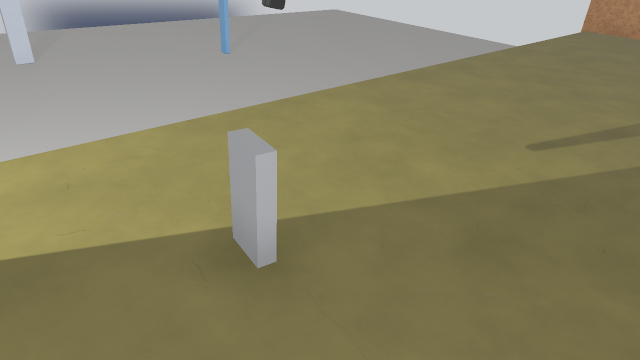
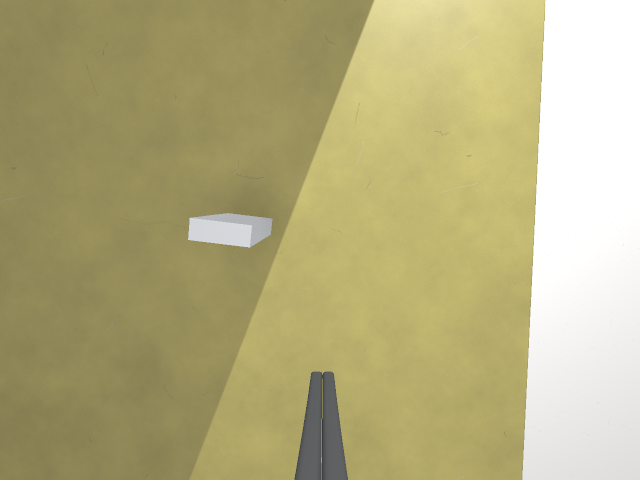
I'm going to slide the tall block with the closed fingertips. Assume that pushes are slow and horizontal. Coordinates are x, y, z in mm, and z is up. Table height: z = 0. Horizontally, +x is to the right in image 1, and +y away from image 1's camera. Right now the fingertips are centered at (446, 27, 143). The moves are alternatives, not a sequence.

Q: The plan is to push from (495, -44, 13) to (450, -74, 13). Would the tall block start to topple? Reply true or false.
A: false

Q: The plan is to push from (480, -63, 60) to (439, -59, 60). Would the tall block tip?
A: Yes.

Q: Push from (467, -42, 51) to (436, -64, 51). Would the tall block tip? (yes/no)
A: yes

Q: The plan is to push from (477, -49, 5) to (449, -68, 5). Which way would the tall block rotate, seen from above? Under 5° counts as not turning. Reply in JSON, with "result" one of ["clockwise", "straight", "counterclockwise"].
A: {"result": "clockwise"}

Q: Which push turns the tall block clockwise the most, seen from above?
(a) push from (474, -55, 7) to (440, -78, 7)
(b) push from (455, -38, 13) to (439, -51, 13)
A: (a)
